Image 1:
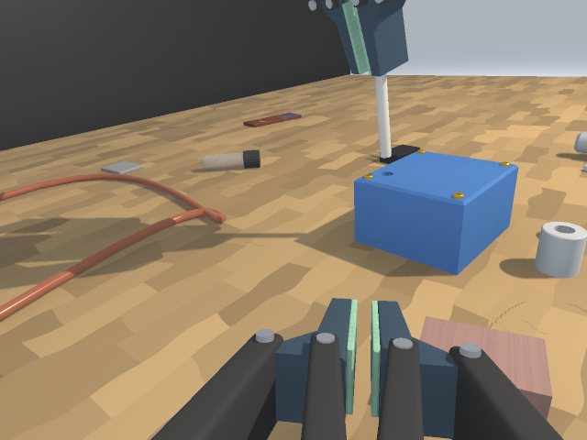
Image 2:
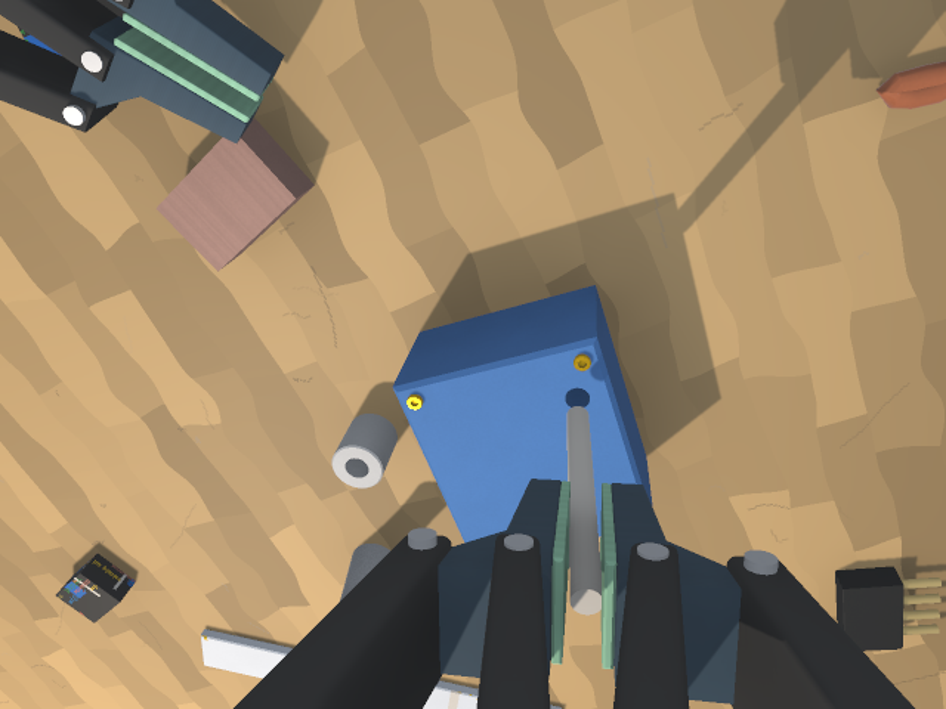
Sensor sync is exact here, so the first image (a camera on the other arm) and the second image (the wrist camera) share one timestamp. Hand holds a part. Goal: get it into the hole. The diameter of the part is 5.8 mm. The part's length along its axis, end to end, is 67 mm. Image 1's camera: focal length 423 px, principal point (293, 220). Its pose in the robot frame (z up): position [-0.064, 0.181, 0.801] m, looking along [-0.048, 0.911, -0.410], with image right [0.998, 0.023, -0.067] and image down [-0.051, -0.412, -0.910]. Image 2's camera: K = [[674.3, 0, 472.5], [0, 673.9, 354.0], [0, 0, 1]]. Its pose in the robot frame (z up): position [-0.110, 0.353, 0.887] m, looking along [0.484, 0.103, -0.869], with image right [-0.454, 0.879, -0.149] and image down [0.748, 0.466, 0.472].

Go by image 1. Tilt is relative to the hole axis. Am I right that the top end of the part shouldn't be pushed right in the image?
No
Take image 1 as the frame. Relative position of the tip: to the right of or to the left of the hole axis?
Left
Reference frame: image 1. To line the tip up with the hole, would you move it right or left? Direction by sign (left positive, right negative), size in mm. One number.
-0.8
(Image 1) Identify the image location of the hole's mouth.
(386, 173)
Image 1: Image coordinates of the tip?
(385, 156)
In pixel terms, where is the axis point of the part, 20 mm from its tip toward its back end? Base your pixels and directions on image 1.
(383, 119)
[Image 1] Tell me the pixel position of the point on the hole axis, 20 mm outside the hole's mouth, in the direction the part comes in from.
(387, 137)
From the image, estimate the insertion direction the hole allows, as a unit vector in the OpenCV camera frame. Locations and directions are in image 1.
[0.07, 0.91, 0.41]
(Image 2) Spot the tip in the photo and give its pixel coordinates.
(577, 415)
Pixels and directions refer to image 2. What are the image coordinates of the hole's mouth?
(577, 398)
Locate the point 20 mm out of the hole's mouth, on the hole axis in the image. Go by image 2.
(576, 440)
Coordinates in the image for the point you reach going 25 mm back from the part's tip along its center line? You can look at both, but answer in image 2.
(580, 468)
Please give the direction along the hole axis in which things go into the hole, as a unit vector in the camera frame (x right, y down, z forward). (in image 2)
[0.15, -0.47, 0.87]
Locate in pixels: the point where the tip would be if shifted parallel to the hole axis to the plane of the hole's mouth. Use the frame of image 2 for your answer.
(578, 395)
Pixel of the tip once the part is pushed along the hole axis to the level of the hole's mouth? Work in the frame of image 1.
(385, 174)
